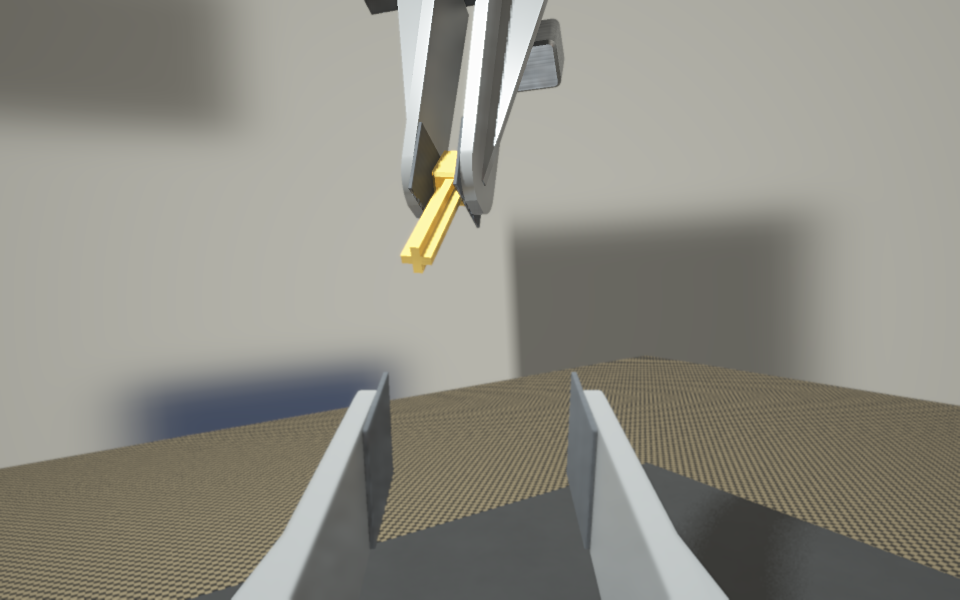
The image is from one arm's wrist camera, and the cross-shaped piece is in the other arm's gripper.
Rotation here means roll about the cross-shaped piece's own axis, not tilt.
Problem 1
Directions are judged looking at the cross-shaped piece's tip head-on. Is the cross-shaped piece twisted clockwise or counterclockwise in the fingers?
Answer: Clockwise
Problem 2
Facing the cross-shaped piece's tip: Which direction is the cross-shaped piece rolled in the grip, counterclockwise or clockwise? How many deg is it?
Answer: Clockwise, 8 deg
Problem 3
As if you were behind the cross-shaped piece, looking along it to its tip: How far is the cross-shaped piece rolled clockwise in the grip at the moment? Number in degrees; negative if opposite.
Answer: -8
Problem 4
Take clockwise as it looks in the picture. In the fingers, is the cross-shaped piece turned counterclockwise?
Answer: No
